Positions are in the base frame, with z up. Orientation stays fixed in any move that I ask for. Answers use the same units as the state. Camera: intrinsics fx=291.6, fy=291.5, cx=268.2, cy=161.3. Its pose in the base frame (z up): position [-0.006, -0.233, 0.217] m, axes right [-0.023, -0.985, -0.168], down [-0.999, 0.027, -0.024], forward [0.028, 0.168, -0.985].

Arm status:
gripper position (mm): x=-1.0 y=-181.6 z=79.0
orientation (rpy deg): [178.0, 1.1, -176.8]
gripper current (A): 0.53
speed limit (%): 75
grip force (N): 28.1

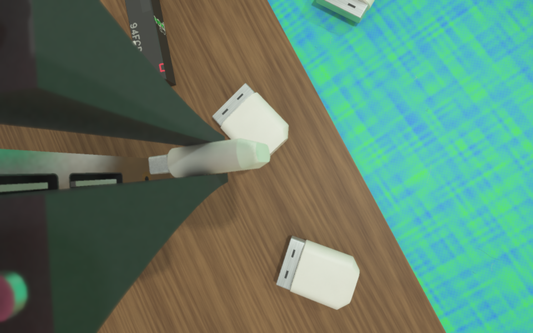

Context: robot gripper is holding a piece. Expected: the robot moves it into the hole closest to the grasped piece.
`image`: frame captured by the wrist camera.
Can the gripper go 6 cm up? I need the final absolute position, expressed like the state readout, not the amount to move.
x=-1.0 y=-181.6 z=139.0
